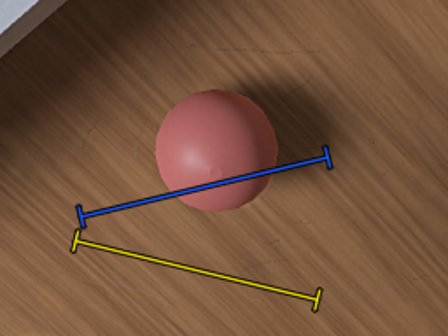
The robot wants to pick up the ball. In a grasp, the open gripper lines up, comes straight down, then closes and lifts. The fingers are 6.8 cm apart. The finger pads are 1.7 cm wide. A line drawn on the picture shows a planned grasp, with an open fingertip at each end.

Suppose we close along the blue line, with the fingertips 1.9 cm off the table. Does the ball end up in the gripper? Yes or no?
Yes
